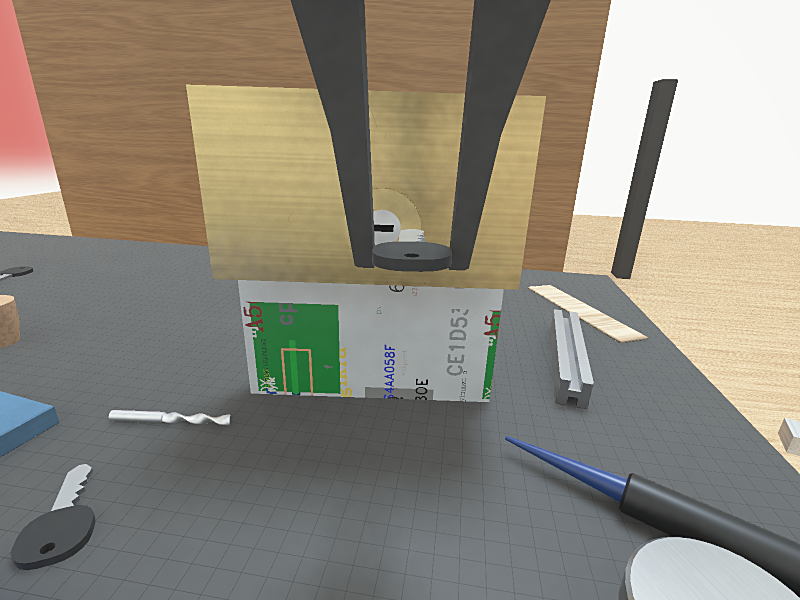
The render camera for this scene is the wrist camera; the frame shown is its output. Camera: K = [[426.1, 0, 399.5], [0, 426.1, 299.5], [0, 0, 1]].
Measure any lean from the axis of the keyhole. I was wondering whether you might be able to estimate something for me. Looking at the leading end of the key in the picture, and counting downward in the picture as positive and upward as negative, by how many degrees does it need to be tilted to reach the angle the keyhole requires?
-2°
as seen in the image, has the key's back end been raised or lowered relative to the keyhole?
it's been raised.
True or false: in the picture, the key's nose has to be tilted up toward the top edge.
True
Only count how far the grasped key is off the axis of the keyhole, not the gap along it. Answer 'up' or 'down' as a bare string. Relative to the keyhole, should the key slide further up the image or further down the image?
down
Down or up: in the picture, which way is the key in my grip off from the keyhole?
up
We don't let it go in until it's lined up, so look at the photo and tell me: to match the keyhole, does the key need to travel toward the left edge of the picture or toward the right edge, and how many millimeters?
Toward the left edge, 11.2 mm
